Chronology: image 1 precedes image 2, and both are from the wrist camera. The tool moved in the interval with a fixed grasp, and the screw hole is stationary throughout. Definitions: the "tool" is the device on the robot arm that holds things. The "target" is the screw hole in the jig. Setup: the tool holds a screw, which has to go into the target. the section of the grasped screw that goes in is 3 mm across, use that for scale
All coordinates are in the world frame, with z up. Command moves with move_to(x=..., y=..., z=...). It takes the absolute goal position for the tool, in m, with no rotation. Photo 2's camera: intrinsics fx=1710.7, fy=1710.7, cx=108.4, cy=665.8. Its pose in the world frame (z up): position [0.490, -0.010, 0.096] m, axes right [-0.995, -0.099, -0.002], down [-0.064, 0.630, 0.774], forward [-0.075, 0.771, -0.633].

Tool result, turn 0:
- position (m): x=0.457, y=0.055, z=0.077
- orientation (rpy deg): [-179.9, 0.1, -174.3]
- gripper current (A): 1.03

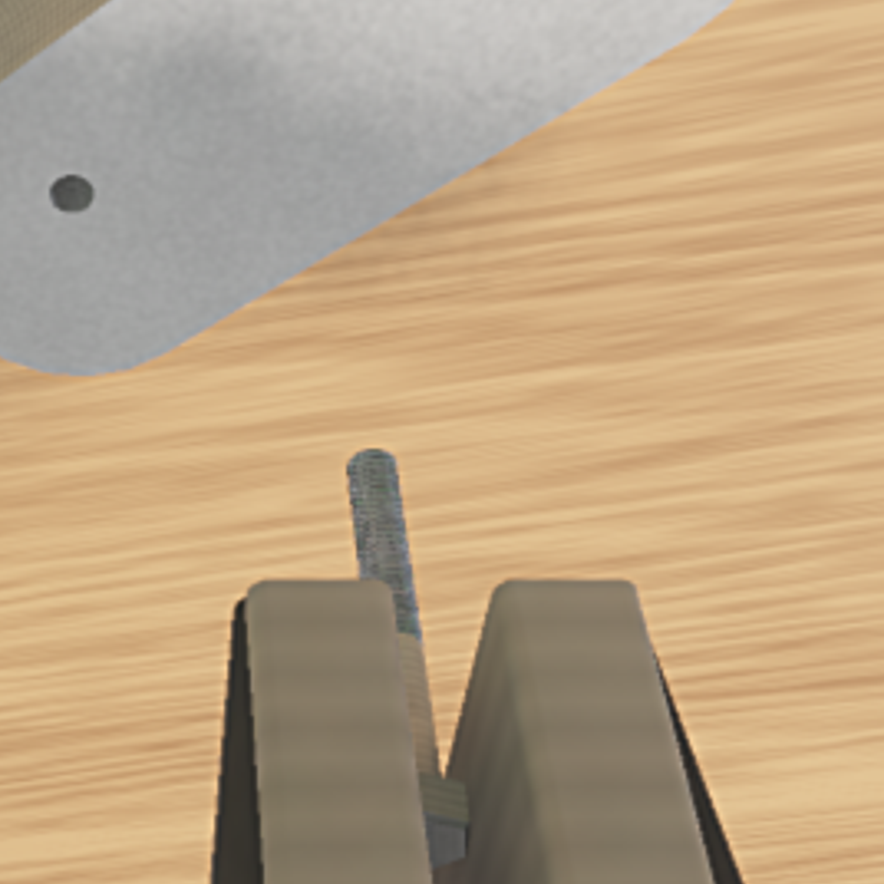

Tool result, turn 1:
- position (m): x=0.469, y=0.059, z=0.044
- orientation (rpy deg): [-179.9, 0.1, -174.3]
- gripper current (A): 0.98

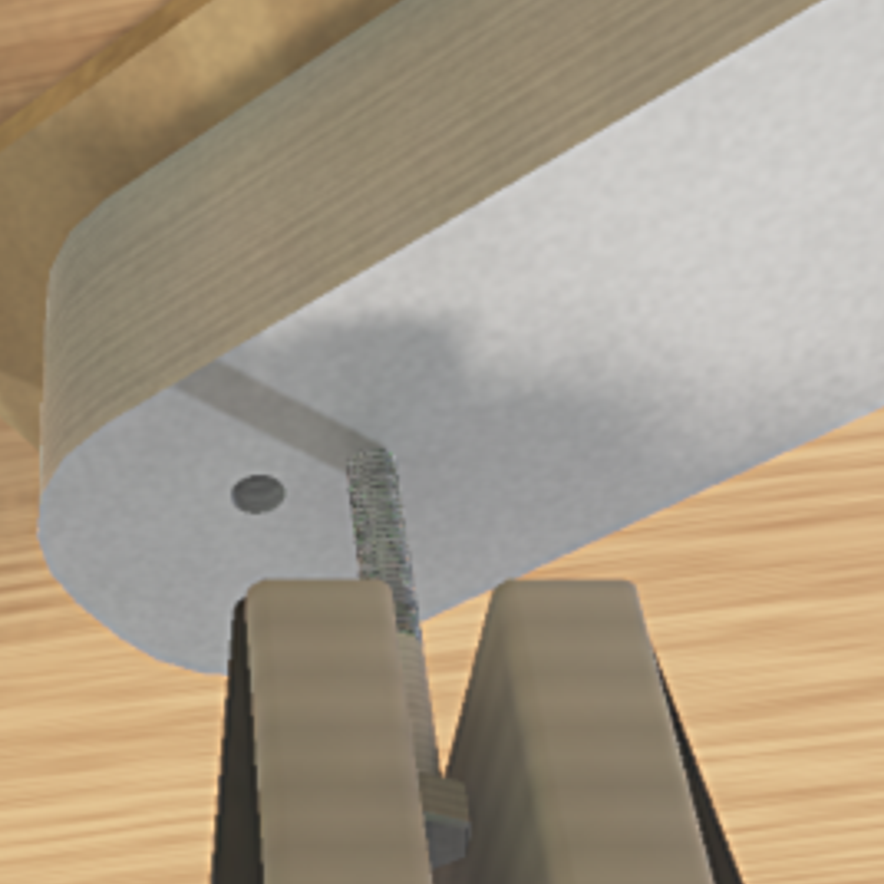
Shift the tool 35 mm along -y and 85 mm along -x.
move_to(x=0.384, y=0.024, z=0.044)
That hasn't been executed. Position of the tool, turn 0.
x=0.457, y=0.055, z=0.077
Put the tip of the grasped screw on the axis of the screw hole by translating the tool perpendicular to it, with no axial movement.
move_to(x=0.475, y=0.062, z=0.044)
